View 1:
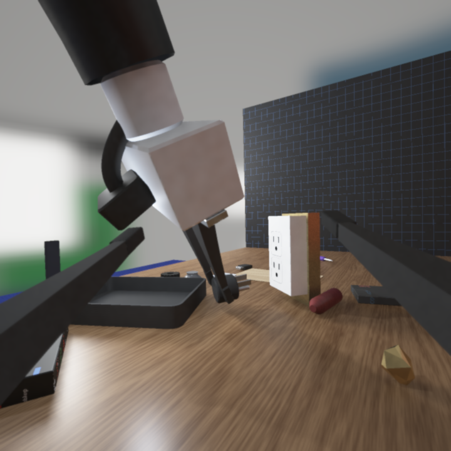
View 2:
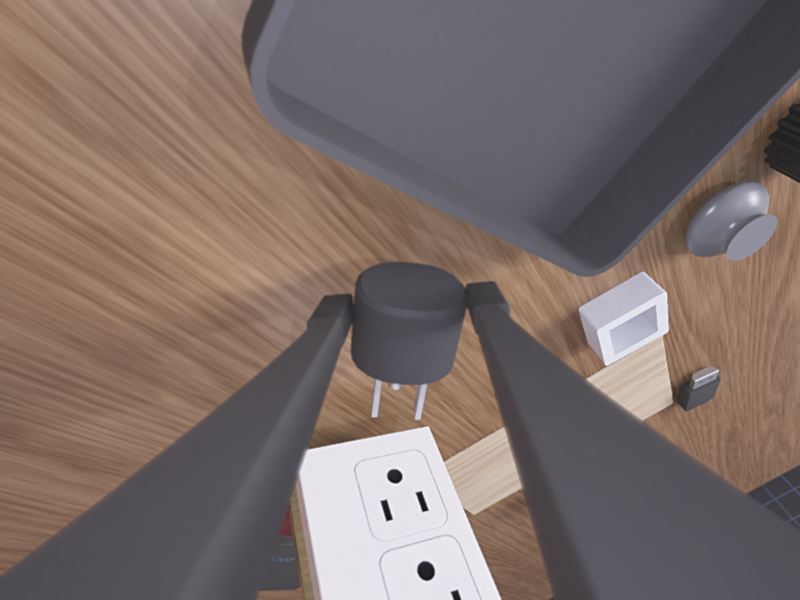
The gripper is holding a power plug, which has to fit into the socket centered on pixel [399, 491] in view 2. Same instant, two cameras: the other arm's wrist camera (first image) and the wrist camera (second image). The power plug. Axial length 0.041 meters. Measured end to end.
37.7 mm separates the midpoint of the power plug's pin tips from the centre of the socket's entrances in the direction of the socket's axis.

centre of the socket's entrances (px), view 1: (276,269)
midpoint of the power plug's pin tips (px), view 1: (248,282)
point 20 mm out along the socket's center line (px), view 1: (261,271)
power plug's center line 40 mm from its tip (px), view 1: (215,290)
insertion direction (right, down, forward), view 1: [0.96, -0.03, 0.29]
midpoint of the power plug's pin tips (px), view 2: (395,398)
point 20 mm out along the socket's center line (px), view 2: (408,459)
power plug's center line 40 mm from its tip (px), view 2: (412,288)
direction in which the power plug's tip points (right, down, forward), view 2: [-0.11, 0.83, 0.54]
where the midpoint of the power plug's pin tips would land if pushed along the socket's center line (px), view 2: (380,464)
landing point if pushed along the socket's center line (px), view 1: (278,279)
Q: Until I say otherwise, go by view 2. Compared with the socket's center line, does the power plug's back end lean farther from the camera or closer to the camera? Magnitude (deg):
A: farther, 6 deg
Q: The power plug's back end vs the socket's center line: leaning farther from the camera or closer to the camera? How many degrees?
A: farther, 6 deg
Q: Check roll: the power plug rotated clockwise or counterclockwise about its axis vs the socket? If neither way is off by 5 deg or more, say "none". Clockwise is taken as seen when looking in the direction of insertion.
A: clockwise
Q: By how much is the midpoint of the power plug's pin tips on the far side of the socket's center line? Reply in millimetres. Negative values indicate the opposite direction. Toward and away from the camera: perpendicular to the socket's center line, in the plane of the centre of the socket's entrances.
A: 8
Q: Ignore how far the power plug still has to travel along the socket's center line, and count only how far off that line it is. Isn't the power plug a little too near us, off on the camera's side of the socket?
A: No
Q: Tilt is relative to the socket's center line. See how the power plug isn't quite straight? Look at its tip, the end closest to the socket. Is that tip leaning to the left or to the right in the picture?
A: Right
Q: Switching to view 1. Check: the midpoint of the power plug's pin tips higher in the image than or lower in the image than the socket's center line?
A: lower
